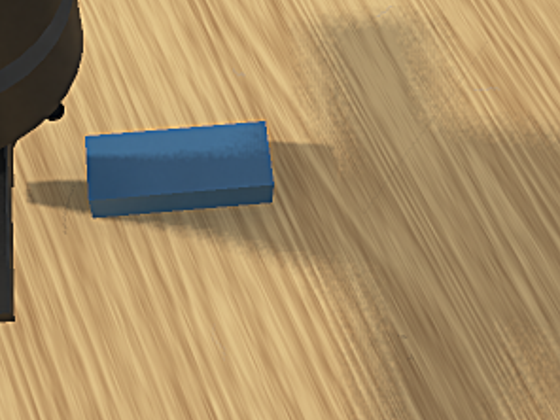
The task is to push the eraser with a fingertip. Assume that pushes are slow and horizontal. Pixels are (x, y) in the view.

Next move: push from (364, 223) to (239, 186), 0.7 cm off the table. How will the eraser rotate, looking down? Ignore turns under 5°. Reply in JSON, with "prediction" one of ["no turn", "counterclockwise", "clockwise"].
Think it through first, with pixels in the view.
In the view, it goes mostly left.
The center of mass is at (179, 169).
The push's line passes through the center of mass.
Pushing left, through the center of mass, slides it with almost no turn.
Answer: {"prediction": "no turn"}
